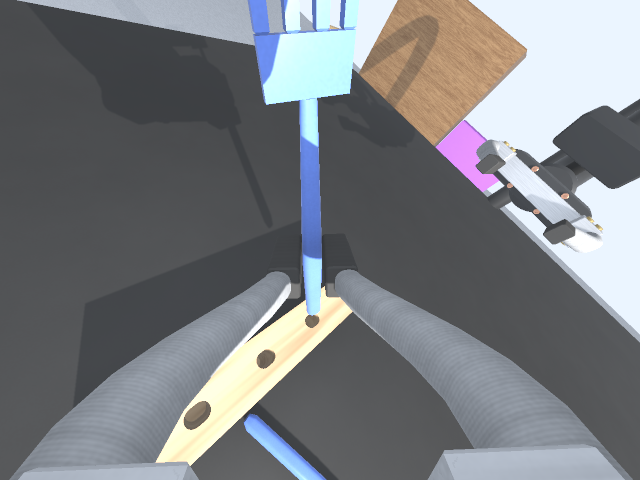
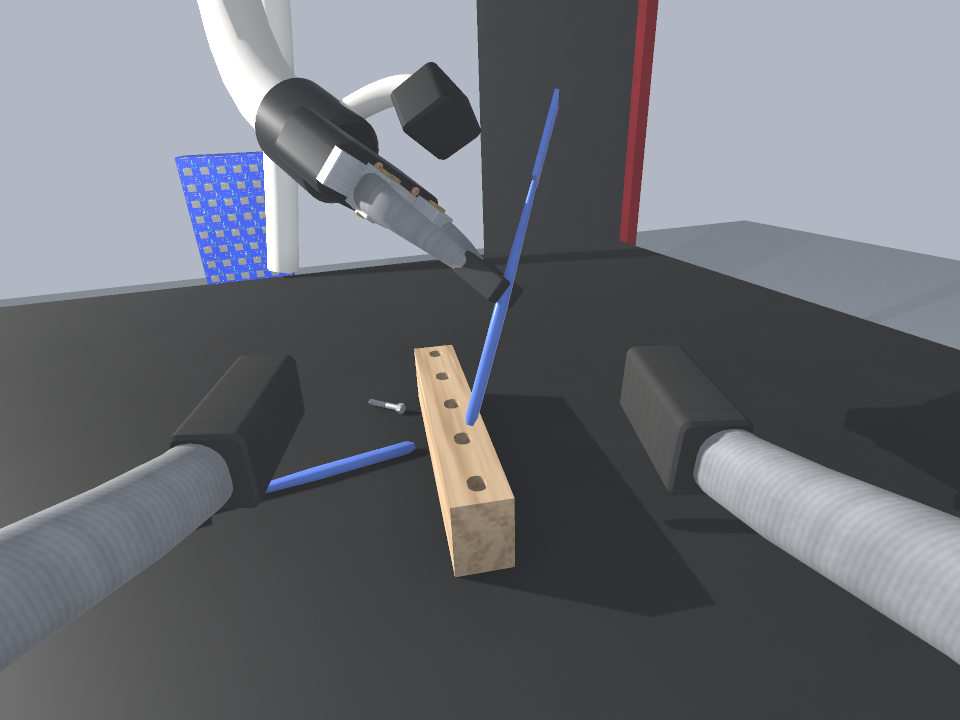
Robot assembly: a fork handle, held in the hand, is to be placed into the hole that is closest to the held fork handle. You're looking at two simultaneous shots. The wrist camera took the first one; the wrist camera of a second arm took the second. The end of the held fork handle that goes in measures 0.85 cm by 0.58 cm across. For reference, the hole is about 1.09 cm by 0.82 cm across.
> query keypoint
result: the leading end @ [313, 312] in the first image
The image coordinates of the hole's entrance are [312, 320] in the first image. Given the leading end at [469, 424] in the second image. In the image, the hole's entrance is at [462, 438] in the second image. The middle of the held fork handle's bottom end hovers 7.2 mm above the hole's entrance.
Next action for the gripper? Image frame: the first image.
Tilt the fork handle's rear end 18° down in the image and 19° away from the camera, pivoting on its leading end. Twist it 21° counterclockwise, as seen from its rear end. Shift the fork handle 3.8 mm down in the image. Then slide it straight in.
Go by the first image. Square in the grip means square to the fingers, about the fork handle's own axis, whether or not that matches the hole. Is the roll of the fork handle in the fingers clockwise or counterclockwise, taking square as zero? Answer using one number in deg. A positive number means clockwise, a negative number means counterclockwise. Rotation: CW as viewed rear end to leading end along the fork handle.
-19
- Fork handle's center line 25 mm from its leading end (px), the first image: [313, 294]
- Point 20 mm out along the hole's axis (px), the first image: [326, 311]
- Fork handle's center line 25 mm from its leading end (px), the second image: [483, 374]
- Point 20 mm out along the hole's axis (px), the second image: [460, 402]
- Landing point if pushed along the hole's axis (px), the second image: [470, 437]
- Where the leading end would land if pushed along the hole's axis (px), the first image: [308, 315]
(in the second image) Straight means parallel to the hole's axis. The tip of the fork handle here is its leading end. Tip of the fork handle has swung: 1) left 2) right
1
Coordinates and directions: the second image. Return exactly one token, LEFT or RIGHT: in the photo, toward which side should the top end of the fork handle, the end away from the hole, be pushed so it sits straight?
LEFT
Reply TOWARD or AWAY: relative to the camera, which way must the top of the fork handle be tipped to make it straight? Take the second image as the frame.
TOWARD
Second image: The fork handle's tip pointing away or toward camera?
toward
